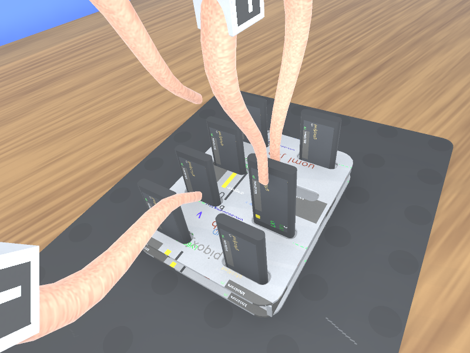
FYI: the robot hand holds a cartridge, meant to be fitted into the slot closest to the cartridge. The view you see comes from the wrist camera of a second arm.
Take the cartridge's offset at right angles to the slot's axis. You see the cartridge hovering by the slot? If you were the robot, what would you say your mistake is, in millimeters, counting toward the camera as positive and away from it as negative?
+3 mm

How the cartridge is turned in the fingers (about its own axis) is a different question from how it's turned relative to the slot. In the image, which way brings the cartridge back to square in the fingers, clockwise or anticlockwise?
clockwise
